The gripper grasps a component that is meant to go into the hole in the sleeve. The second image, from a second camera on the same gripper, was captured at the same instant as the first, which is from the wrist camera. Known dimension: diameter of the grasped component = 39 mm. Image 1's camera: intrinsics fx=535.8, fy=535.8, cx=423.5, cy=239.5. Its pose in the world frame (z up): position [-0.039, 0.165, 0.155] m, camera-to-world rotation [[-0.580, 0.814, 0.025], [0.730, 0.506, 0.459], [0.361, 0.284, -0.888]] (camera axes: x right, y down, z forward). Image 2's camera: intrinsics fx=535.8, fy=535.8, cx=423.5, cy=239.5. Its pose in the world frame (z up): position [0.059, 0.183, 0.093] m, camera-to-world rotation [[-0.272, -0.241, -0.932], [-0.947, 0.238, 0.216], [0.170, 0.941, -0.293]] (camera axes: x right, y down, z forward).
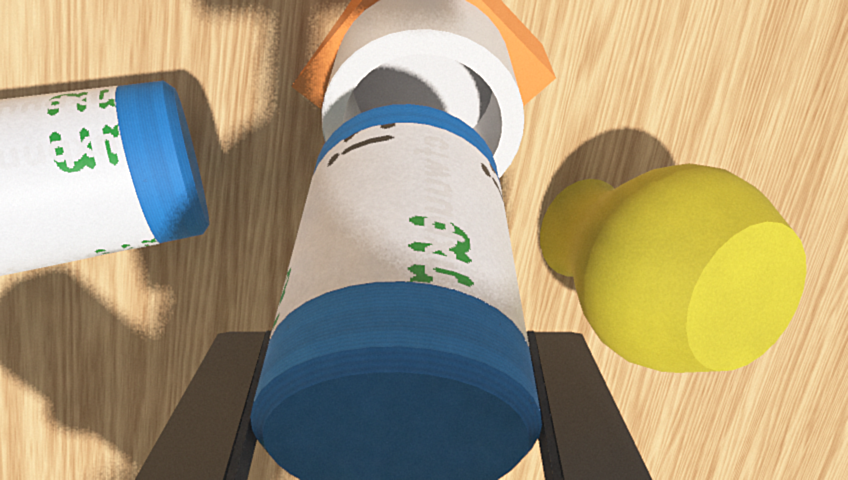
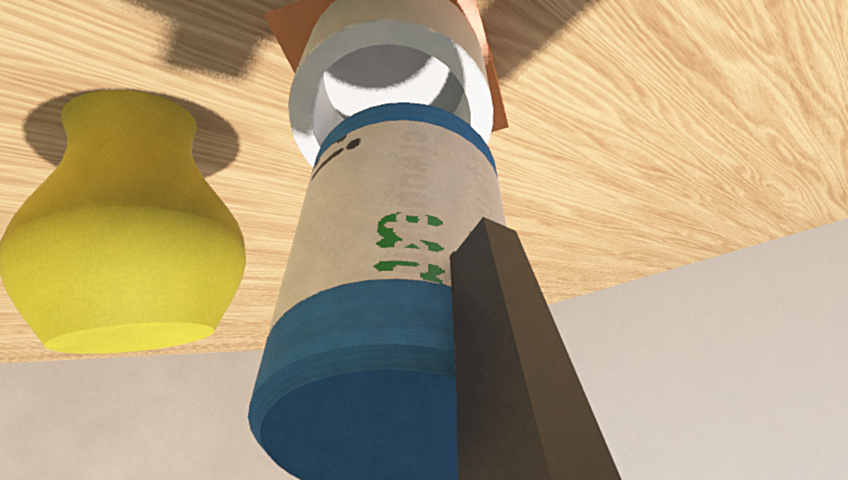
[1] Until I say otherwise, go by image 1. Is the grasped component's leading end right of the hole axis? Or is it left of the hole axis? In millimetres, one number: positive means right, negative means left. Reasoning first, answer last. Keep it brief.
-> Leading end at (407, 181), hole at (422, 131)
Gap along the axis ≈ 26.5 mm
Pushed straight in, it lands at (409, 119)
Its miss has a component of 13.6 px left
Scale that way ≈ 3.92 px/mm
Offset = 13.6 / 3.92 = 3.5 mm
Answer: -3.5
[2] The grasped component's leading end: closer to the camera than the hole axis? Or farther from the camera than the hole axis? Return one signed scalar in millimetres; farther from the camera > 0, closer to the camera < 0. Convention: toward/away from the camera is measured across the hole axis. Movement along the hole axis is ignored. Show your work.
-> Image 1: leading end at (407, 181), hole at (422, 131)
Image 2: leading end at (405, 179), hole at (390, 123)
Let g be the gap along the axis, d the offset away from image 1's camera, and s the offset to the right in image 1
s ≈ -3.5 mm
In image 1 it looks 10.7 mm out along the axis: 0.51 g + 0.86 d + 0.02 s = 10.7
In image 2 it looks 11.6 mm out along the axis: 0.5 g - 0.34 d + 0.8 s = 11.6
Solving: g = 26.6 mm, d = -3.2 mm
Answer: -3.2
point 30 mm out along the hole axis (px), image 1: (422, 203)
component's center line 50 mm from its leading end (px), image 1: (399, 382)
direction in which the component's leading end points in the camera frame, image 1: [0.00, -0.67, 0.74]
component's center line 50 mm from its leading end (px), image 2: (397, 380)
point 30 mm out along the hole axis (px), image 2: (384, 195)
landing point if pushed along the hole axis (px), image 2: (408, 118)
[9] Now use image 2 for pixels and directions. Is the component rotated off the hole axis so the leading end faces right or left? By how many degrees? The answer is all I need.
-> 0°
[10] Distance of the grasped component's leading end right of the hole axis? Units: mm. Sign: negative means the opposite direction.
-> 4.3
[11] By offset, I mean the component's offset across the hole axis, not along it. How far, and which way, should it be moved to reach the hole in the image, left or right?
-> 4.3 mm left
